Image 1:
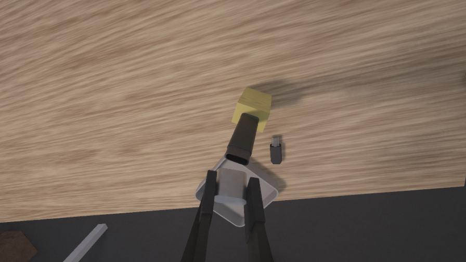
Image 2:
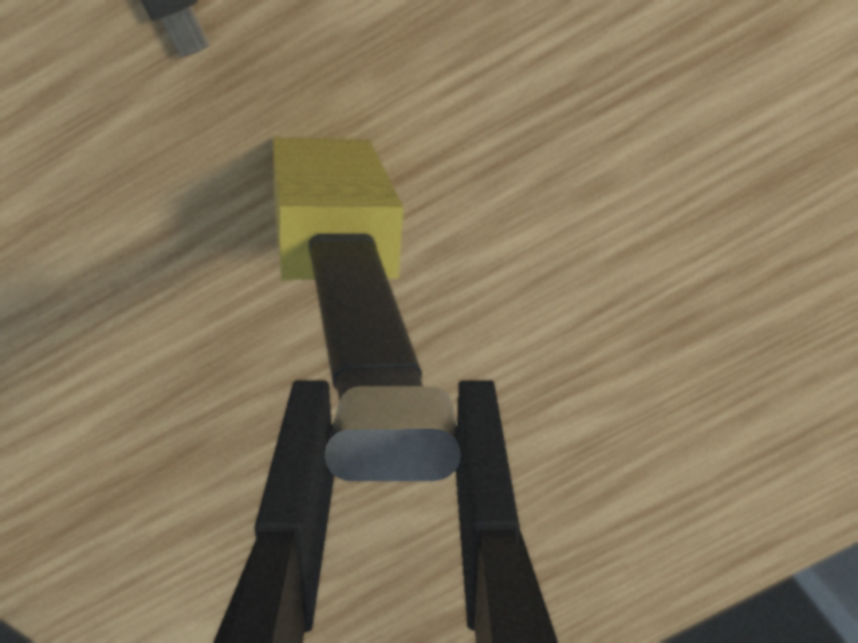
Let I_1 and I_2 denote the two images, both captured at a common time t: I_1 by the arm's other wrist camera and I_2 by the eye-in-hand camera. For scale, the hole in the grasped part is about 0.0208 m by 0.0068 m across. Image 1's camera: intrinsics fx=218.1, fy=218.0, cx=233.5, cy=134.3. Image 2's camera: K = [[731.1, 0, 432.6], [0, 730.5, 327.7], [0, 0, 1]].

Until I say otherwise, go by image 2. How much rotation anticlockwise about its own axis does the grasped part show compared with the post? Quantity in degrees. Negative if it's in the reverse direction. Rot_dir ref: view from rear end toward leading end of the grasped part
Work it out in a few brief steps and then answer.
Across its leading end, its midline runs from x=338, y=408 to x=453, y=408
Matched to the post, that would run from x=338, y=406 to x=452, y=411
So it's rolled about 3° anticlockwise
So: +3

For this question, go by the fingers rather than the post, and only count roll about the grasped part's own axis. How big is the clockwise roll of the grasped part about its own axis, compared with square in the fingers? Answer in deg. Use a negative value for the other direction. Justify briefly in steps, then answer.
Across its leading end, its midline runs from x=338, y=408 to x=453, y=408
Square in the fingers, that would run from x=338, y=408 to x=453, y=408
So it's rolled about 0°
So: 0

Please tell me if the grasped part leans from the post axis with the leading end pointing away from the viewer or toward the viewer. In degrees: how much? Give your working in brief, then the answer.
Leading end at x=396, y=408
20 mm back along its center line: x=393, y=446
If it were straight, that would be at x=414, y=471
The difference has a component of 25.3 px toward the viewer
At about 4.09 px/mm, that's 25.3 / 4.09 = 6.2 mm
Its rear end leans asin(6.2 / 20) = 18° that way, so its leading end points away from the viewer
So: 18 deg away

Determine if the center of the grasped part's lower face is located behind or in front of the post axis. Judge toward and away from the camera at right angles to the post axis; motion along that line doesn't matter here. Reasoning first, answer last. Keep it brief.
Image 2: leading end at x=396, y=408, post at x=386, y=412
Image 1: leading end at x=231, y=173, post at x=236, y=159
Let g be the gap along the axis, d the offset away from image 2's camera, and s the offset to the right in image 2
s ≈ 2.1 mm
In image 2 it looks -0.2 mm out along the axis: 0.61 g + 0.79 d - 0.01 s = -0.2
In image 1 it looks 11.5 mm out along the axis: 0.54 g - 0.81 d + 0.21 s = 11.5
Solving: g = 9.3 mm, d = -7.4 mm
So: in front

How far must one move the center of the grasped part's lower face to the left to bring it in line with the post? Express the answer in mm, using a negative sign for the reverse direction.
+2.1

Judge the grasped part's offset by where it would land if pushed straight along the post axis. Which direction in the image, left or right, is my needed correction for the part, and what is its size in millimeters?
Left, 2.1 mm

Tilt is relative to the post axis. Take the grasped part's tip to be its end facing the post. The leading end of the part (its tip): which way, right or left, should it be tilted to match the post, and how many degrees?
Left, 7°

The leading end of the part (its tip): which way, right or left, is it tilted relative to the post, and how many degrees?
Right, 7°
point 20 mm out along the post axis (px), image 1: x=231, y=173
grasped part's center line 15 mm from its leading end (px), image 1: x=230, y=189
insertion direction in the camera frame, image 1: [0.18, -0.42, 0.89]
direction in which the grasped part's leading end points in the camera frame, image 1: [0.05, -0.68, 0.73]
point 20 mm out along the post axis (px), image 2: x=402, y=470
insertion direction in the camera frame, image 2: [-0.21, -0.49, 0.84]
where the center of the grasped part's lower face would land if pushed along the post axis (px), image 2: x=389, y=384
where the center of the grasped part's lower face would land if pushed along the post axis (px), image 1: x=233, y=166

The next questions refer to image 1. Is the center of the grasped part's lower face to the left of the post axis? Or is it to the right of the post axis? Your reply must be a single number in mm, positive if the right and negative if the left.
-0.2

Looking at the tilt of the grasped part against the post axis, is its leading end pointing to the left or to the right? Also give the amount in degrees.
11 deg left

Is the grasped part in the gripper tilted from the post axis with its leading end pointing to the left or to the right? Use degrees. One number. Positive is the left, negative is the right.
+11
